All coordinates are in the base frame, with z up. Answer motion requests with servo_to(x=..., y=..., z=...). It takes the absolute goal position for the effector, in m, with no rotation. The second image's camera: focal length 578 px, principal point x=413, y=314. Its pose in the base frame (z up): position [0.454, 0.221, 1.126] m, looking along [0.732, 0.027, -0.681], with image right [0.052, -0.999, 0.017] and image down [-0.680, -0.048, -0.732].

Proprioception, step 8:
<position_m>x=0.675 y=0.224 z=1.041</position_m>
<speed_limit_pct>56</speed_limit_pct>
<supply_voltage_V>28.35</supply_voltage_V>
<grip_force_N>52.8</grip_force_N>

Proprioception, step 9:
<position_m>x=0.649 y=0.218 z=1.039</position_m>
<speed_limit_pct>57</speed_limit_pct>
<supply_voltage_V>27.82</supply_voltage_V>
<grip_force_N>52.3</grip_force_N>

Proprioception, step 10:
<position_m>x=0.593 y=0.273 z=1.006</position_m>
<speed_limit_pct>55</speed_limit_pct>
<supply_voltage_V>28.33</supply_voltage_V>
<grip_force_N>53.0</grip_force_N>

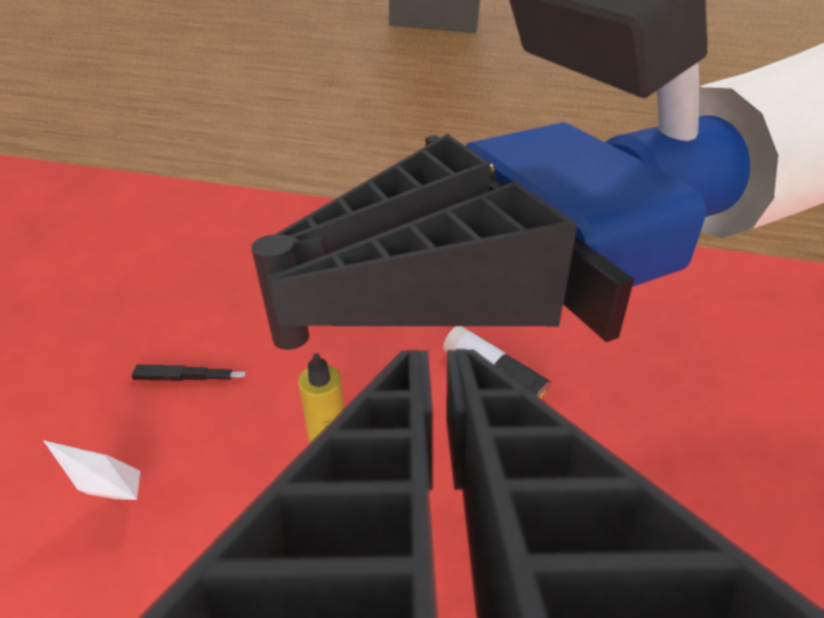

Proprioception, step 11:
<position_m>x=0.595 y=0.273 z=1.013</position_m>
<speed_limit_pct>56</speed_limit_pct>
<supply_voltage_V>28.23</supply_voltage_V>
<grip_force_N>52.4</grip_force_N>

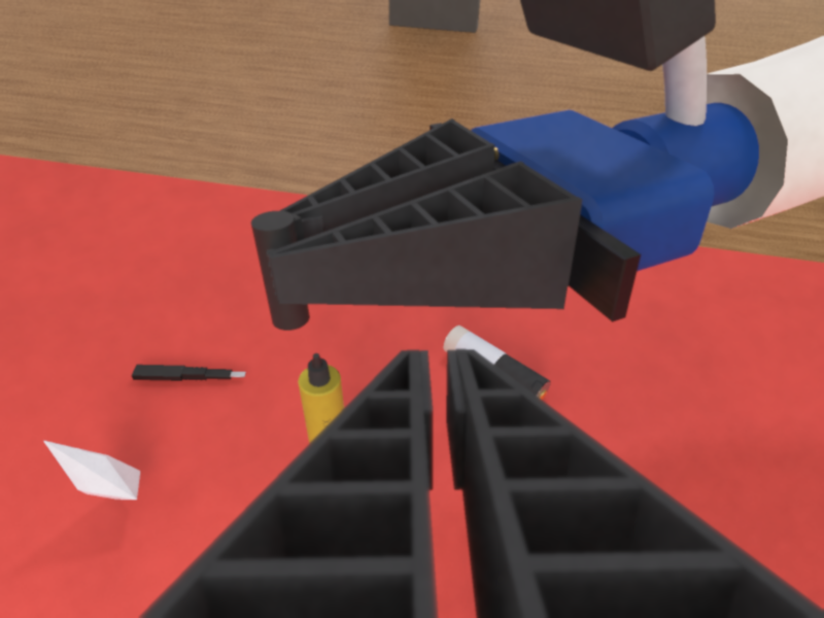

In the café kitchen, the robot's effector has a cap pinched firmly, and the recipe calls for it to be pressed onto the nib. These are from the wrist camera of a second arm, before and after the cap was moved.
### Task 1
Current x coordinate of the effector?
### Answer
0.595
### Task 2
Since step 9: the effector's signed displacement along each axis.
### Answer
x=-0.054 y=0.055 z=-0.026
